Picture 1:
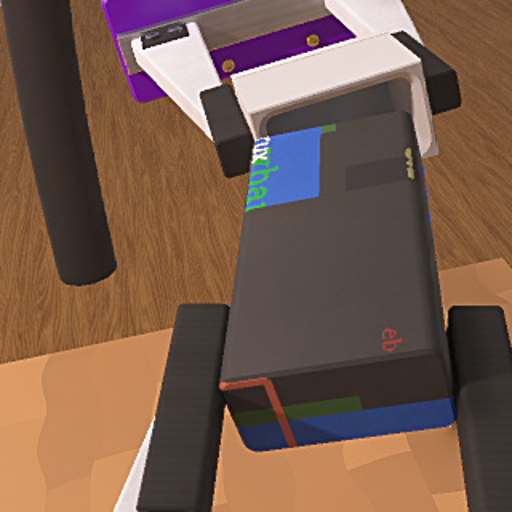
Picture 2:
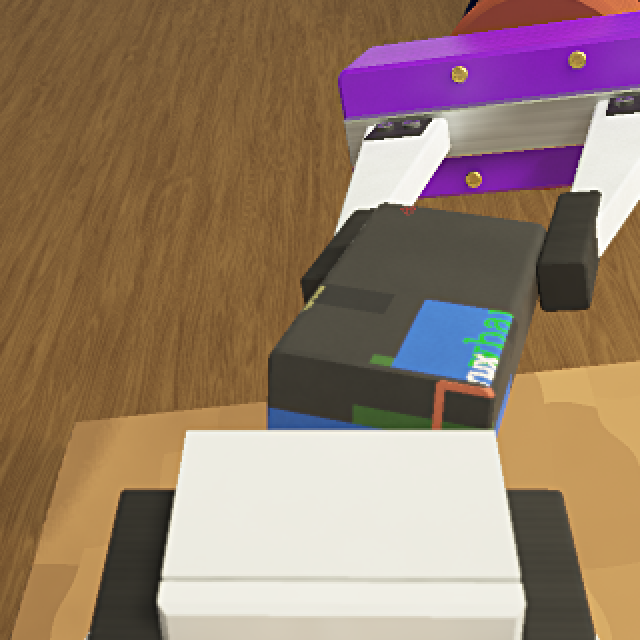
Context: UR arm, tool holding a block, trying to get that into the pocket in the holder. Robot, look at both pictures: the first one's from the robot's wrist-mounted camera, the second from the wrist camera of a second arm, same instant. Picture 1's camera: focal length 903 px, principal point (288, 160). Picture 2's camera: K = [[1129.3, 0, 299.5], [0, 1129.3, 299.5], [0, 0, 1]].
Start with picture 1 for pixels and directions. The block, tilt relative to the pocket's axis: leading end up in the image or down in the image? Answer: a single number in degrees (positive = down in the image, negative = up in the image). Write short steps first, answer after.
Leading end at (338, 157)
50 mm back along its center line: (338, 313)
If it were straight, that would be at (406, 260)
The difference has a component of 53.6 px down in the image
At about 4.92 px/mm, that's 53.6 / 4.92 = 10.9 mm
Its tail end leans asin(10.9 / 50) = 13° that way, so its leading end points up in the image
Answer: -13
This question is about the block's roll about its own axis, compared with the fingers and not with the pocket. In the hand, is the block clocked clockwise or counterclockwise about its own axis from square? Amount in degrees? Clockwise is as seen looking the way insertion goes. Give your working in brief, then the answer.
Across its leading end, its midline runs from (264, 171) to (415, 142)
Square in the fingers, that would run from (261, 157) to (416, 156)
So it's rolled about 13° counterclockwise
Answer: Counterclockwise, 13°
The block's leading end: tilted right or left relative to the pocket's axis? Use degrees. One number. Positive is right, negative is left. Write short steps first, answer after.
Leading end at (338, 157)
50 mm back along its center line: (338, 313)
If it were straight, that would be at (406, 260)
The difference has a component of 61.8 px left
At about 5.46 px/mm, that's 61.8 / 5.46 = 11.3 mm
Its tail end leans asin(11.3 / 50) = 13° that way, so its leading end points right
Answer: 13
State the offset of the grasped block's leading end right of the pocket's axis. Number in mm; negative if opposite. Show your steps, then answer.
Leading end at (338, 157), pocket at (347, 134)
Gap along the axis ≈ 15.2 mm
Pushed straight in, it lands at (323, 134)
Its miss has a component of 23.7 px left
Scale that way ≈ 4.03 px/mm
Offset = 23.7 / 4.03 = 5.9 mm
Answer: -5.9
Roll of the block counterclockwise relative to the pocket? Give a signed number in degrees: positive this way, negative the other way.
2
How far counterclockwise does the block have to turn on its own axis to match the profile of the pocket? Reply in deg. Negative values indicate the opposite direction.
-2
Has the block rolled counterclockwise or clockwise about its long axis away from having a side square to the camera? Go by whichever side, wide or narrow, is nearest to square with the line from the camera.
Counterclockwise
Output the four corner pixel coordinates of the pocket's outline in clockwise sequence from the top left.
(264, 121), (411, 76), (425, 147), (284, 191)
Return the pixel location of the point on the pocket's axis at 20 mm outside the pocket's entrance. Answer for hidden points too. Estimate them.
(369, 165)
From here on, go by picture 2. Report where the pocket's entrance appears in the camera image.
(340, 495)
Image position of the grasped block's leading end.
(374, 417)
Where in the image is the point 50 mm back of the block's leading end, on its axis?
(437, 291)
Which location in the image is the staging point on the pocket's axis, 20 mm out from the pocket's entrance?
(339, 408)
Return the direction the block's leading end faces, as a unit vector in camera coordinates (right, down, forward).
[-0.30, 0.40, -0.86]
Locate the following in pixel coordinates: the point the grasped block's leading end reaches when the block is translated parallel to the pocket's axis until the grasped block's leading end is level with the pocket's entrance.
(377, 485)
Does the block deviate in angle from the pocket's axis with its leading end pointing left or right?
Left
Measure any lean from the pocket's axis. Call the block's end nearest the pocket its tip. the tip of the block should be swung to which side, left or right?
right
